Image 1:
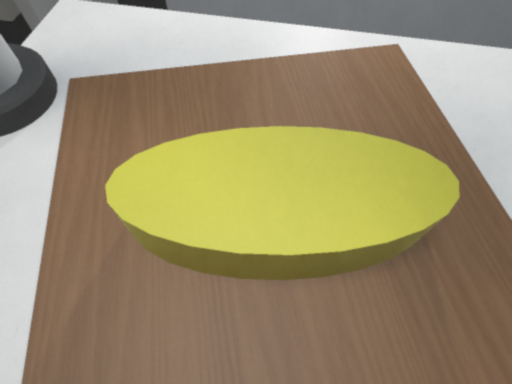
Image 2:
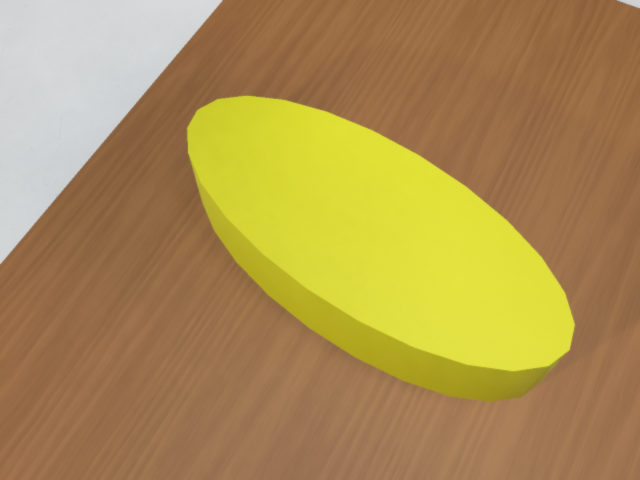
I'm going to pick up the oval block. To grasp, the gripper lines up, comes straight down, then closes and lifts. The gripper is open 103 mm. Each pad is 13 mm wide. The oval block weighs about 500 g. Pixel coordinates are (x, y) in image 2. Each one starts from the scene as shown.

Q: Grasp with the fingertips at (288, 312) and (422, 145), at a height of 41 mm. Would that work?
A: Yes.

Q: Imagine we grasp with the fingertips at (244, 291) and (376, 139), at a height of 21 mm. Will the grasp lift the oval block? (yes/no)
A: yes

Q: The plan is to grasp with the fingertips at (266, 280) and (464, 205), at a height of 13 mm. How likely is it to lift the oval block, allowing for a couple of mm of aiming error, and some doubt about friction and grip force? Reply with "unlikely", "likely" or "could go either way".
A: unlikely

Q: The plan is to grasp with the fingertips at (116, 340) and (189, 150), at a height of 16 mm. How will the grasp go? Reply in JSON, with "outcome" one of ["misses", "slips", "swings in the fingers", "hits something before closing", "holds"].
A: {"outcome": "hits something before closing"}

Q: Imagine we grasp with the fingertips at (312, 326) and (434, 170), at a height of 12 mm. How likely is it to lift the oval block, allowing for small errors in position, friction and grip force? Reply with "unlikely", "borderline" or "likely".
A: likely
